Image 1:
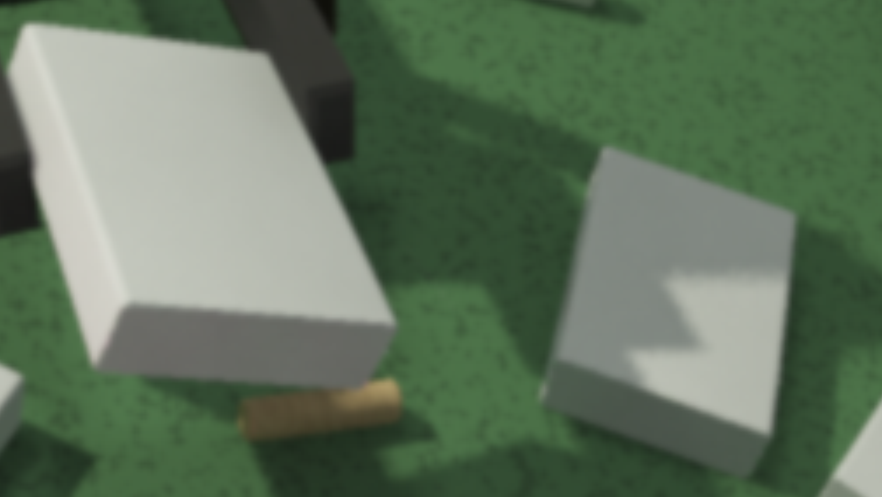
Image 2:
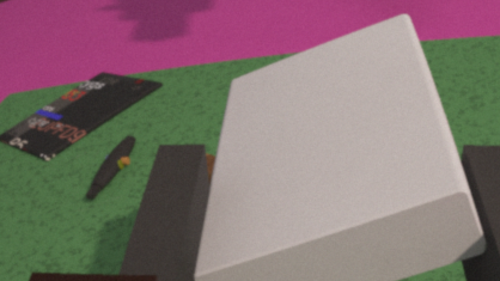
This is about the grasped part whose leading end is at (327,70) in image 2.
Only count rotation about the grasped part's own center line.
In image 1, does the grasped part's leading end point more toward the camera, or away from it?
Toward
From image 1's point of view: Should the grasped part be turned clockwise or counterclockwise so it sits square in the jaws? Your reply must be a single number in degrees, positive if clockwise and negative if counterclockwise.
-23
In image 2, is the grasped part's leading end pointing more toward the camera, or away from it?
Away
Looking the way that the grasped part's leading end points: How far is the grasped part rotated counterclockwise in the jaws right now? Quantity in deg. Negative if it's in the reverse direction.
+23
